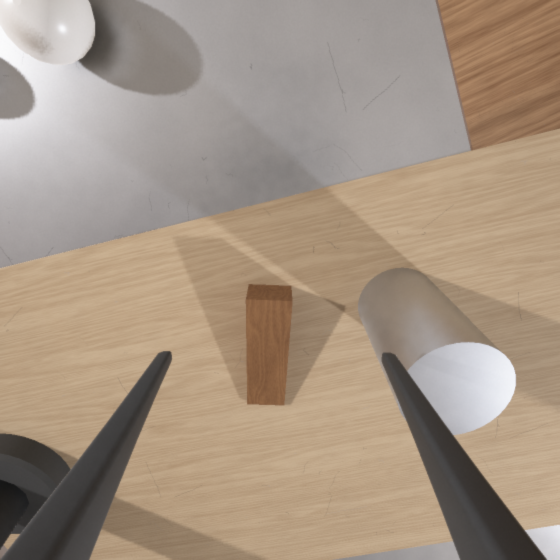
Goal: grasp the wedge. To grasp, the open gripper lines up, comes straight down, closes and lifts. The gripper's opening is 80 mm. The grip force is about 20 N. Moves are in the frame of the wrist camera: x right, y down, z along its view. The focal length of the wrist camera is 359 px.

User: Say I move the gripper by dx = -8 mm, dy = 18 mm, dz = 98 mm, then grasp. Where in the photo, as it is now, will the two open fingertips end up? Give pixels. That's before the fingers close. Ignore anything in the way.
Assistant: (205, 351) and (327, 352)

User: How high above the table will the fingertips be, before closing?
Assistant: 9 mm

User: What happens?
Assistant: It's held firmly, and lifts cleanly.

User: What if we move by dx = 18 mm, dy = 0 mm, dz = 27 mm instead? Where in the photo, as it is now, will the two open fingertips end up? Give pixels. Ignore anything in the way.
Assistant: (229, 343) and (404, 344)

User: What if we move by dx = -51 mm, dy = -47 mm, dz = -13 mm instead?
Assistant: (13, 228) and (245, 230)

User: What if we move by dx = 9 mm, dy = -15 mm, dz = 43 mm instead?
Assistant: (216, 306) and (375, 307)

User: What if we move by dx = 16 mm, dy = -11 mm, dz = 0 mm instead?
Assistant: (213, 328) and (423, 329)
